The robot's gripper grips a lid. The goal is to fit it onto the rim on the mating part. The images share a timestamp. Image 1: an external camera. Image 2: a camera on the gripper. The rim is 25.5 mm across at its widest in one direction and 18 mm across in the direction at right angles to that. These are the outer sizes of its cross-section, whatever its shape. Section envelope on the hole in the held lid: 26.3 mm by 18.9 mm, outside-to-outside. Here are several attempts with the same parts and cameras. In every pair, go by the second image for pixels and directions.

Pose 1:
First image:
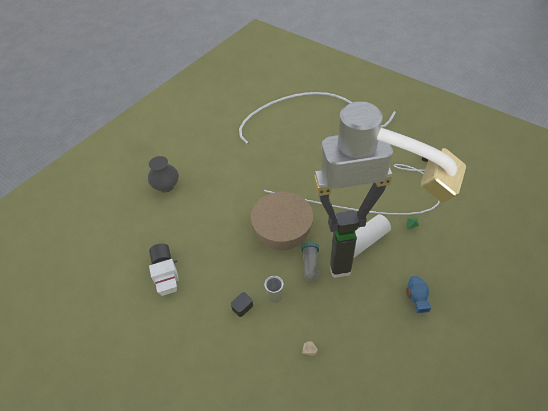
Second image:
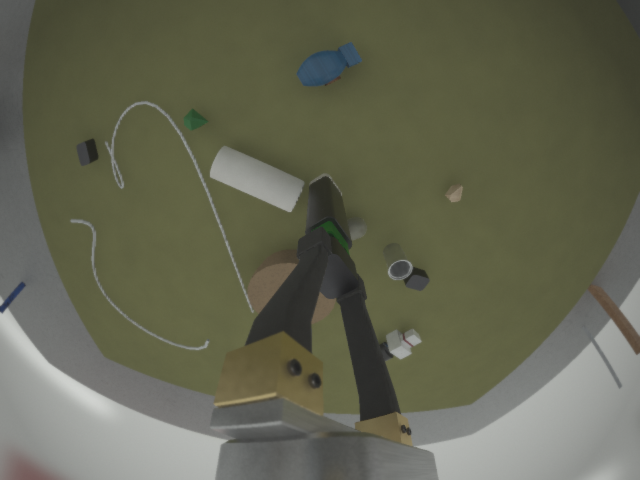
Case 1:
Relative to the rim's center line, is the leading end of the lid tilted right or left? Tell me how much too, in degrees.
0°
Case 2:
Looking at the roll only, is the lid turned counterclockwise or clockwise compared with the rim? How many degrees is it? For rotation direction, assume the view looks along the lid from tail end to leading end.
0°
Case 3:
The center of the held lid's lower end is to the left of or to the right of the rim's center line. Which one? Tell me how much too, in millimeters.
0 mm
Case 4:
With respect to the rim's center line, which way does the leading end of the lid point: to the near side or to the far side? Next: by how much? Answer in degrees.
0°
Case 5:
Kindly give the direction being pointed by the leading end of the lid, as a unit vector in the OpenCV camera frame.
[0.00, -0.53, 0.85]

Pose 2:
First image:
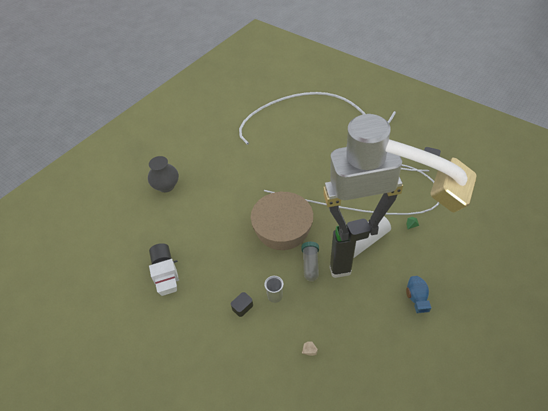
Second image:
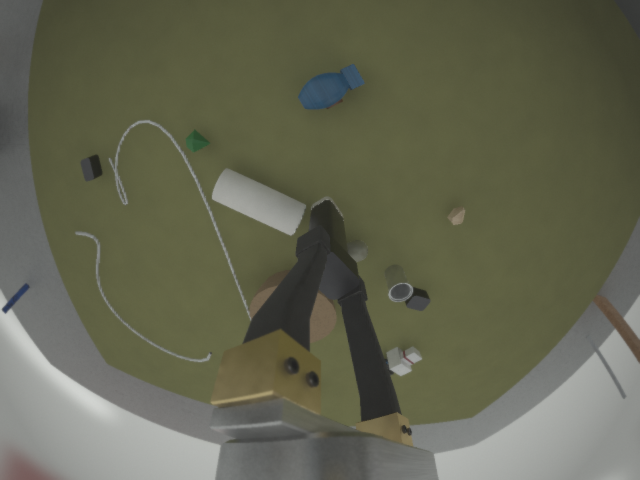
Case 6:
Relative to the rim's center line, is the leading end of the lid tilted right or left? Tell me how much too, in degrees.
right, 2°
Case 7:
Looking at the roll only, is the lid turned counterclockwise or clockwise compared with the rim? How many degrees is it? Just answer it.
counterclockwise, 8°
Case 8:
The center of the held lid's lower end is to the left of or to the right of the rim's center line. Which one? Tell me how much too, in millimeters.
right, 2 mm
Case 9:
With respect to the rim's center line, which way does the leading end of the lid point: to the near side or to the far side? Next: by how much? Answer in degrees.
far side, 3°
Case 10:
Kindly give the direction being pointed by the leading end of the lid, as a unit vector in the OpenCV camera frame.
[0.06, -0.45, 0.89]

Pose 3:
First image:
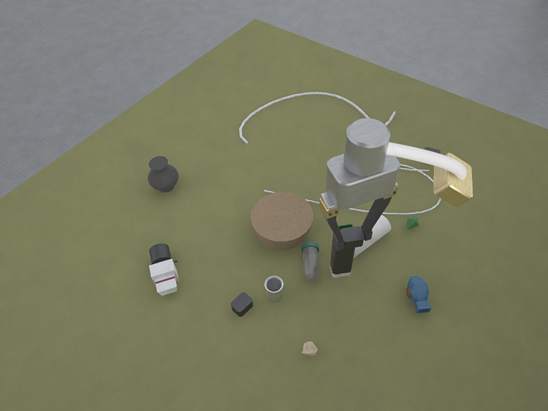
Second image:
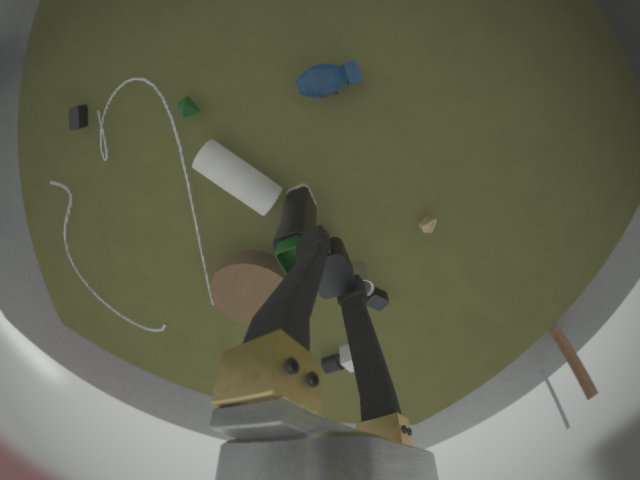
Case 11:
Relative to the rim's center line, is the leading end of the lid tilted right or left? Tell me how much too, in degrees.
0°
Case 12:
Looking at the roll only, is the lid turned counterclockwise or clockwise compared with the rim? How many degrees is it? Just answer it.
0°
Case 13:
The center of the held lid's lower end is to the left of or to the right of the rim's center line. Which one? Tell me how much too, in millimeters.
right, 24 mm
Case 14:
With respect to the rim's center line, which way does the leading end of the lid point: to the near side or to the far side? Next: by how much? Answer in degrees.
0°
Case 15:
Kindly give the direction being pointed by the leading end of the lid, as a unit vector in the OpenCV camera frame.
[0.00, -0.53, 0.85]

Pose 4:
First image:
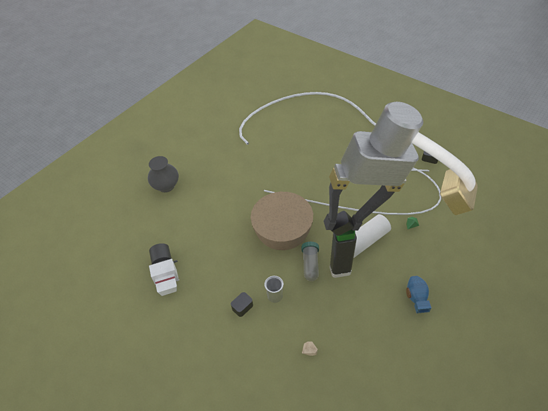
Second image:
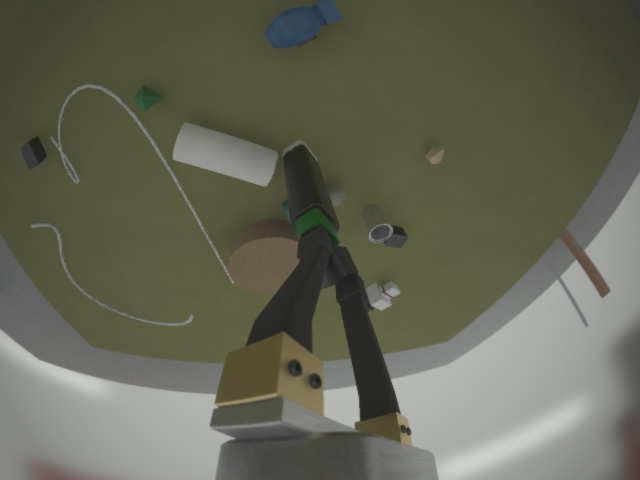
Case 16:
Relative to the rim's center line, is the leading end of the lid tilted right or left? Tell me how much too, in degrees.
left, 12°
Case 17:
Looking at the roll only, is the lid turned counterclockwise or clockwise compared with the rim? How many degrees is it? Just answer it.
0°
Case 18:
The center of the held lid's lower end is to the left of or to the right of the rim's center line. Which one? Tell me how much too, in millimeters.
right, 2 mm
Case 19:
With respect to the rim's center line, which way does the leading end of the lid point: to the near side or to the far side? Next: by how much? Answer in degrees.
near side, 30°
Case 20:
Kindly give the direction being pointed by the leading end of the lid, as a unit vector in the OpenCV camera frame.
[-0.42, -0.88, 0.23]
